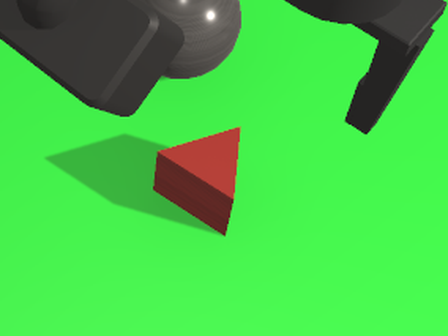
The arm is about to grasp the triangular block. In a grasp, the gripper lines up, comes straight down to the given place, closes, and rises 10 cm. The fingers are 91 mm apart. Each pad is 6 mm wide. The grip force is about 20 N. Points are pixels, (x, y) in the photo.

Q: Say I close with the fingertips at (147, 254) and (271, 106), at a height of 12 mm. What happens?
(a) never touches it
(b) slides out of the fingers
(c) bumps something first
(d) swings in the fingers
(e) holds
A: e
